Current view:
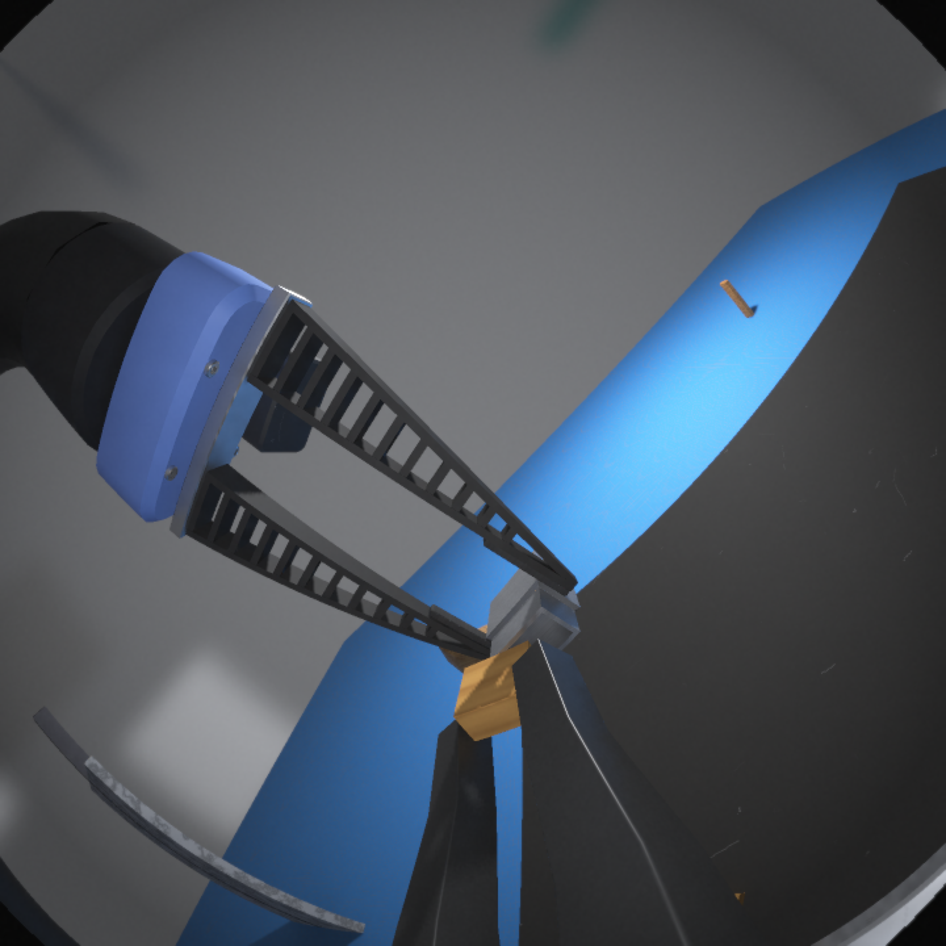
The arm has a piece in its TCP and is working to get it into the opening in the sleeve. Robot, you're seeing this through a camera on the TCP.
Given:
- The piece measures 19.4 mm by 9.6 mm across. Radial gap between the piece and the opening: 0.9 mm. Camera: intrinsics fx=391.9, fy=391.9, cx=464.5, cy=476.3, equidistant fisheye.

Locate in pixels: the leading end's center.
(504, 667)
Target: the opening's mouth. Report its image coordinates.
(534, 648)
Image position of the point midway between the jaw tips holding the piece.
(500, 701)
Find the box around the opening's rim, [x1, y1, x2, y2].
[495, 612, 573, 679]
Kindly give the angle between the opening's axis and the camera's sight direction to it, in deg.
34°
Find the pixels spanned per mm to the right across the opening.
3.5
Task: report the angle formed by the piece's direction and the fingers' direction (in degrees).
9°
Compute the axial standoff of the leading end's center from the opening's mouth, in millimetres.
8.6 mm
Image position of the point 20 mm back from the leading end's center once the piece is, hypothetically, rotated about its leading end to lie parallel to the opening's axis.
(501, 717)
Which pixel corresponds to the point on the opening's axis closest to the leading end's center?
(535, 665)
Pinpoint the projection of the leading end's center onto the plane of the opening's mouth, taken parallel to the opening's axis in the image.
(505, 649)
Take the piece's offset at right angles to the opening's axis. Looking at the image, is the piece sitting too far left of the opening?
Yes
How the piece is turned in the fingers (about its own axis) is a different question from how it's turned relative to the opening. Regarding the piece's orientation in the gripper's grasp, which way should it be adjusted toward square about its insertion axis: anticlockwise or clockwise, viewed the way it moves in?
Anticlockwise
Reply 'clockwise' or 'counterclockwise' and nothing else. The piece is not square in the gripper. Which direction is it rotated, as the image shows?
clockwise
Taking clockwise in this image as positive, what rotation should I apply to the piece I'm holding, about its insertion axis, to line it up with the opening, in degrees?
-23°
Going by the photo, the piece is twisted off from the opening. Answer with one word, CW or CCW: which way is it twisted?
CW
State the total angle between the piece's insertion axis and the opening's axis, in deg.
1°
